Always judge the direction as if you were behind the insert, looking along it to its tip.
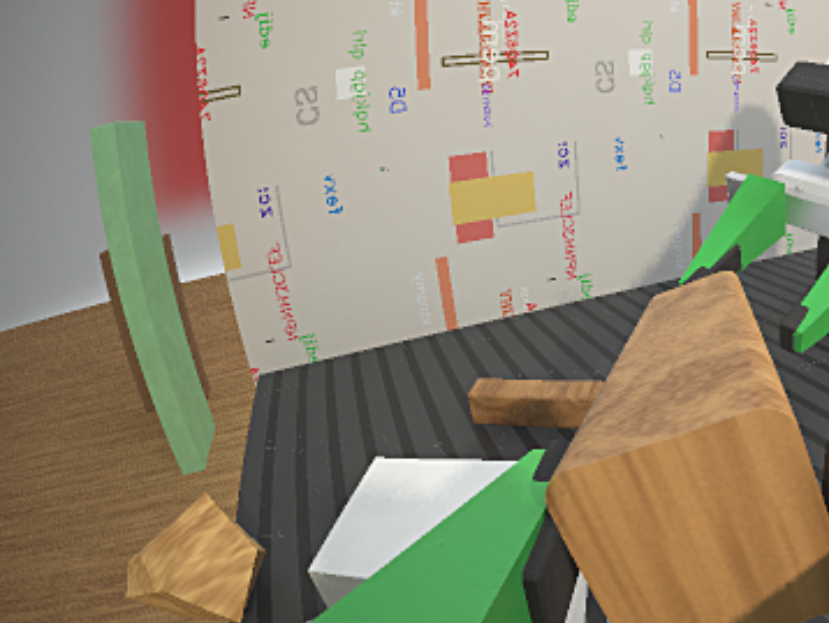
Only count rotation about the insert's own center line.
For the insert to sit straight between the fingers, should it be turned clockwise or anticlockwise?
Clockwise
